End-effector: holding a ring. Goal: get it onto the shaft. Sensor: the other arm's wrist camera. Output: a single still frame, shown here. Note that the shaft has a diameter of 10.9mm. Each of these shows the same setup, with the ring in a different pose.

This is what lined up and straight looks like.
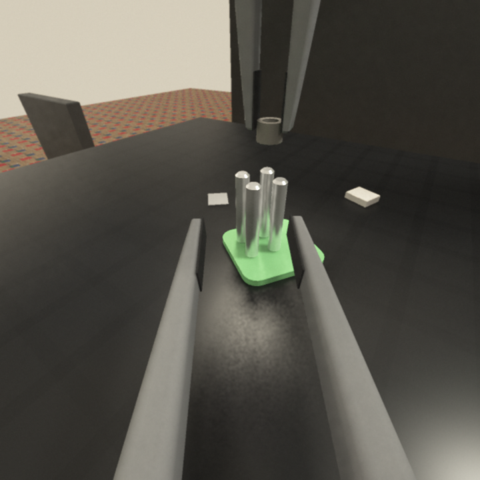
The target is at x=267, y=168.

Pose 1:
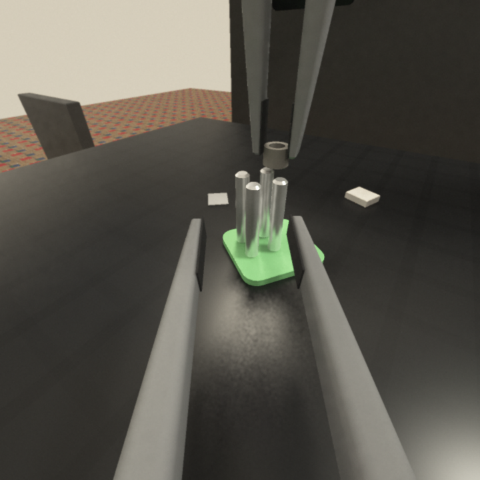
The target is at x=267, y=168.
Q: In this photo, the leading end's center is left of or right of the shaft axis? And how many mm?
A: 6 mm right
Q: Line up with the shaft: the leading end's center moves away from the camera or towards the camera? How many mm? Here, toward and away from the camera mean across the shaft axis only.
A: 5 mm away
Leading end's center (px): x=275, y=164
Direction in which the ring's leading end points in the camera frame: [0.00, 0.79, 0.61]

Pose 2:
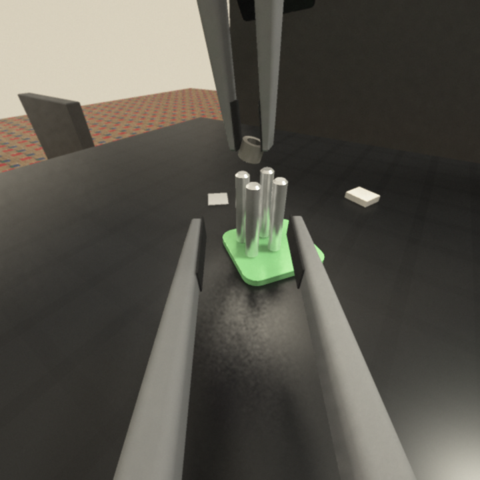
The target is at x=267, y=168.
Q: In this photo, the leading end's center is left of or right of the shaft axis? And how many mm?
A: 15 mm left
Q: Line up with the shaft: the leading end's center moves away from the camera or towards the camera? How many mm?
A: 13 mm towards
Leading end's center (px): x=249, y=158
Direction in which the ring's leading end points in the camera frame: [-0.28, 0.71, 0.65]

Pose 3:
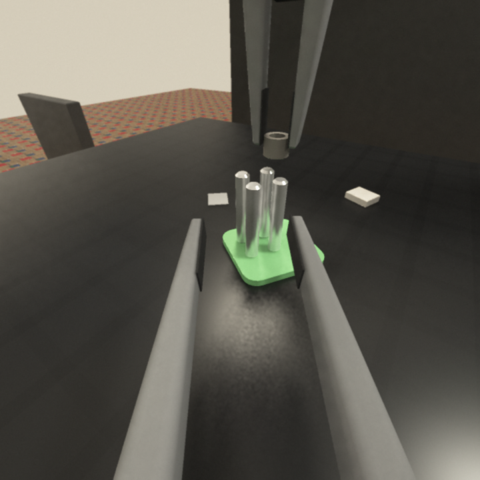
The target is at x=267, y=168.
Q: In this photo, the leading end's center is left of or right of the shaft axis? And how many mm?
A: 6 mm right
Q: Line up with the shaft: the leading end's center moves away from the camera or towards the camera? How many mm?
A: 1 mm away
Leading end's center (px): x=275, y=155
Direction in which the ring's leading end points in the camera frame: [0.00, 0.79, 0.61]

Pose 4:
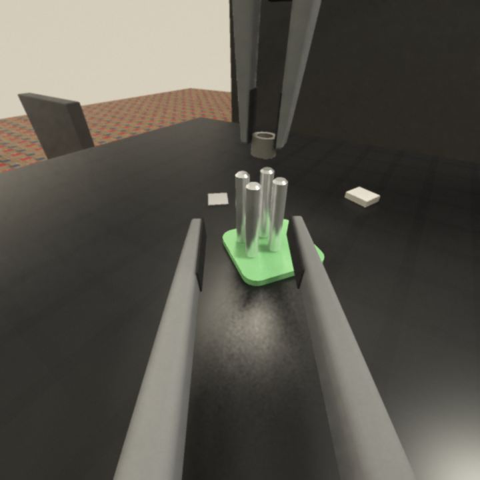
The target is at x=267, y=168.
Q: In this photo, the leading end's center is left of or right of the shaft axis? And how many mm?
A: 4 mm left
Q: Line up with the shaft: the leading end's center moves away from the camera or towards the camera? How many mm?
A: 2 mm towards
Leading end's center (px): x=263, y=154
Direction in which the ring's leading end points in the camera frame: [-0.05, 0.79, 0.61]

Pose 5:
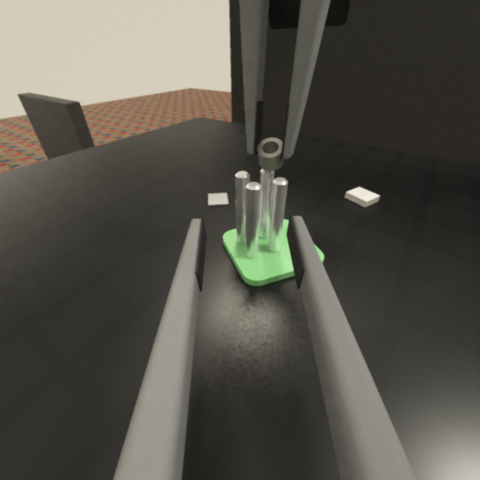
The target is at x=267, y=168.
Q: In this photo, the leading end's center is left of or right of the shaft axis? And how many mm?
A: 3 mm right
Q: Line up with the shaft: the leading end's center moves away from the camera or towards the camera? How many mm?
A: 1 mm away
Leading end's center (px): x=271, y=161
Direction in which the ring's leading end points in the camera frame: [0.18, 0.43, 0.89]

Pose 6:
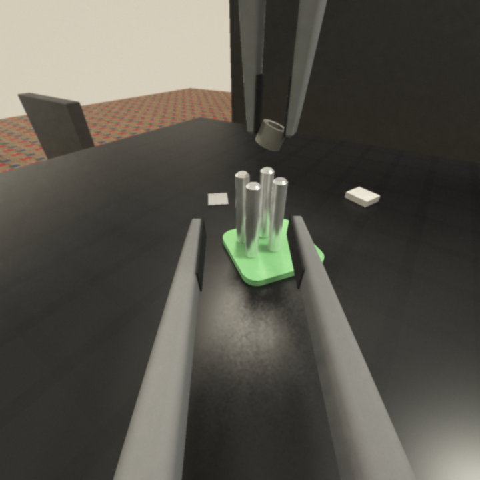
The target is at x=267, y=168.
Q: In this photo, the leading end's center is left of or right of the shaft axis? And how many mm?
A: 1 mm left
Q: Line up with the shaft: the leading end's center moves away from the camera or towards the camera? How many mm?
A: 5 mm away
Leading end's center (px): x=267, y=144
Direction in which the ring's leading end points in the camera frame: [-0.36, 0.71, 0.61]
